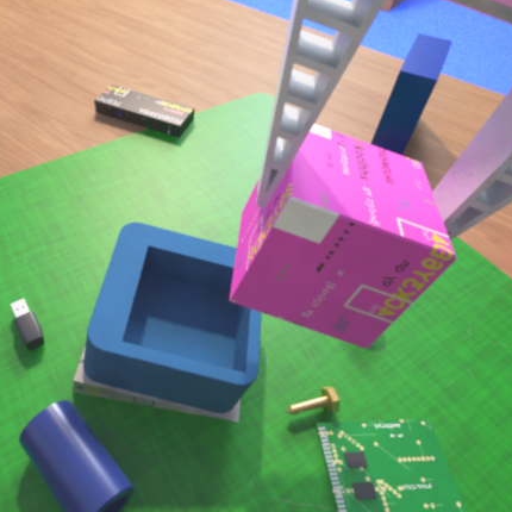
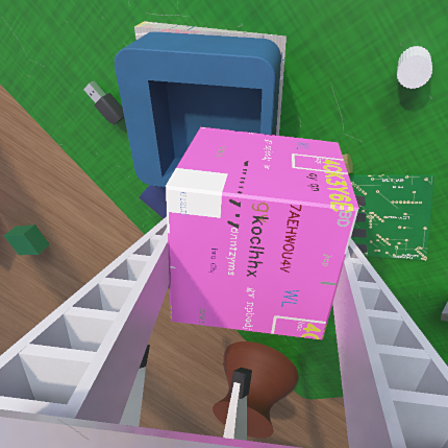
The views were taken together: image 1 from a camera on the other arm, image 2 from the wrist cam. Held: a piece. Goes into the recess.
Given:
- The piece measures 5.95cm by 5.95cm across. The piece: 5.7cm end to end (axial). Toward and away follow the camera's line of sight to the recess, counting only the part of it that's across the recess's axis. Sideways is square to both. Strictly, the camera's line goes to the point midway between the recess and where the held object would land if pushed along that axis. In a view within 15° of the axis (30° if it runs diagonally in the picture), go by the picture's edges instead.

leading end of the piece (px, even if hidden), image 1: [297, 274]
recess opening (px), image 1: [193, 304]
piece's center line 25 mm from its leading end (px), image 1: [323, 236]
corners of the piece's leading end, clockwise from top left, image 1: [242, 214], [351, 253], [363, 347], [230, 301]
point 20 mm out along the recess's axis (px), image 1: [202, 282]
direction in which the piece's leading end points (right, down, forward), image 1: [-0.27, 0.70, 0.66]
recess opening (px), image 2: [207, 138]
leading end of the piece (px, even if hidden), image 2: [262, 194]
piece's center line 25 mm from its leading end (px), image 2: [258, 222]
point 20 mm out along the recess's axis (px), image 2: [198, 154]
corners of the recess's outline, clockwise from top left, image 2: [147, 80], [262, 88], [258, 188], [162, 178]
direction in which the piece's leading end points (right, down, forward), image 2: [0.08, -0.52, 0.85]
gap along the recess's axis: 47 mm
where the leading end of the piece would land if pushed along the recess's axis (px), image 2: [272, 147]
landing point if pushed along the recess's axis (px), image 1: [263, 326]

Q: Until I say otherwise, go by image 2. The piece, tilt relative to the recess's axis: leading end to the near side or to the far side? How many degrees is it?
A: far side, 7°

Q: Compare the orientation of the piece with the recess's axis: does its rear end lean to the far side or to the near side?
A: near side

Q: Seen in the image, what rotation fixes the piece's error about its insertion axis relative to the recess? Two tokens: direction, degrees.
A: anticlockwise 3

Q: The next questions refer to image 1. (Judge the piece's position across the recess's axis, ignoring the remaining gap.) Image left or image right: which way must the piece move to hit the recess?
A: Image left
